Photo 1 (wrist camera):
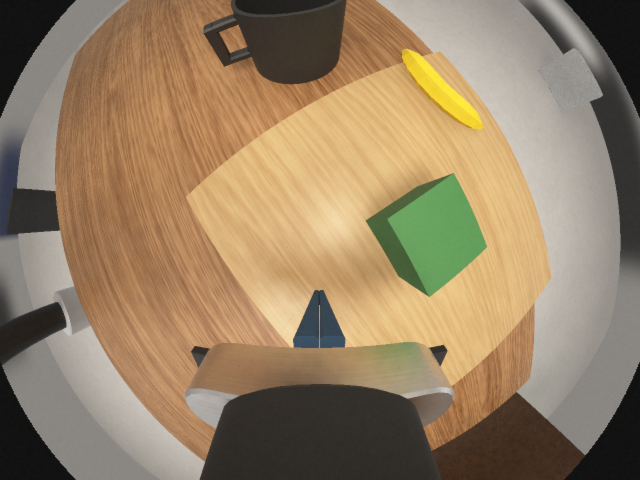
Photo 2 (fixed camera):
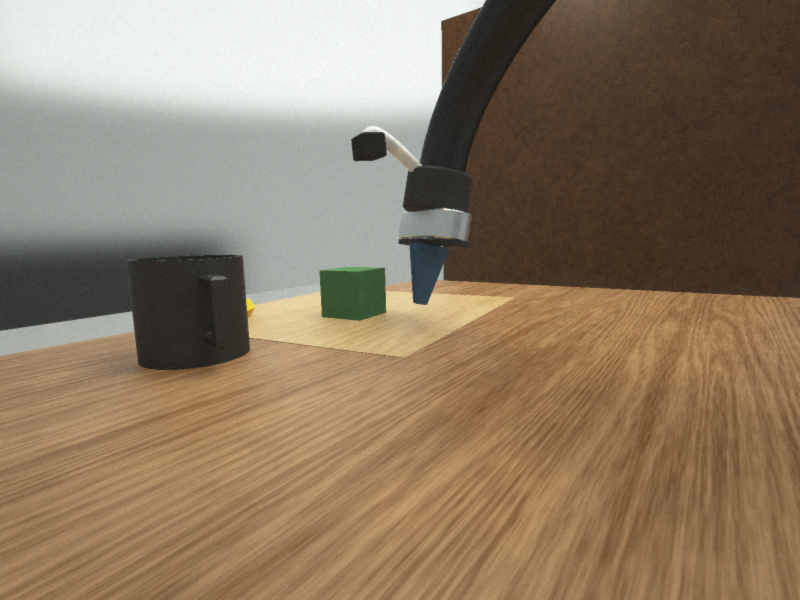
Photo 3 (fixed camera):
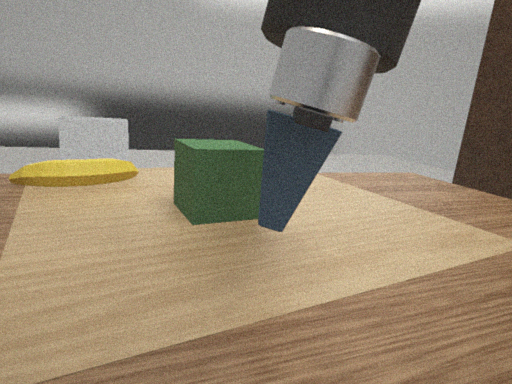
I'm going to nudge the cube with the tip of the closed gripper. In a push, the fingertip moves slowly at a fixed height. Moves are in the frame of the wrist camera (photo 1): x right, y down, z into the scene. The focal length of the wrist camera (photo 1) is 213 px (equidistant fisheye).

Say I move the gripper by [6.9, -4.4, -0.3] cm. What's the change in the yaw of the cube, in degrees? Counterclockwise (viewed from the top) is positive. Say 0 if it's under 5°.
0

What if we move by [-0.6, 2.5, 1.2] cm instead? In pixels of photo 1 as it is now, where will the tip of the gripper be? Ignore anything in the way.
[311, 322]
